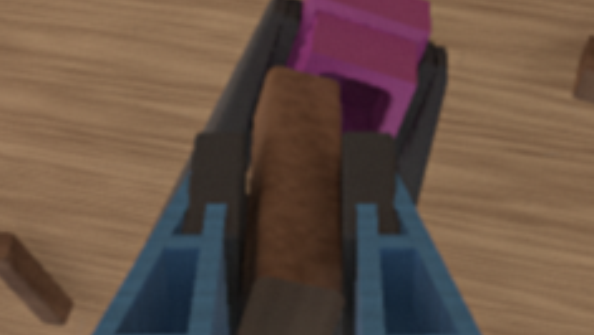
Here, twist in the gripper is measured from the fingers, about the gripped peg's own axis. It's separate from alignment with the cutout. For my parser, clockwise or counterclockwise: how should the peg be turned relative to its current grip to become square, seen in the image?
counterclockwise
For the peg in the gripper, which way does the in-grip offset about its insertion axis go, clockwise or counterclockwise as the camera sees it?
clockwise
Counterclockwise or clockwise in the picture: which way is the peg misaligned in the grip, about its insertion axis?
clockwise
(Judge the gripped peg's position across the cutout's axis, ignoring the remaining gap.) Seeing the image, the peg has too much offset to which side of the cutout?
The left
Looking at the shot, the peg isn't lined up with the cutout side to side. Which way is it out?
Left
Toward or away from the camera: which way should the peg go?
Away from the camera
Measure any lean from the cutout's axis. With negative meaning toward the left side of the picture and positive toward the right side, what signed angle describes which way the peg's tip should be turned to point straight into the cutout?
+4°
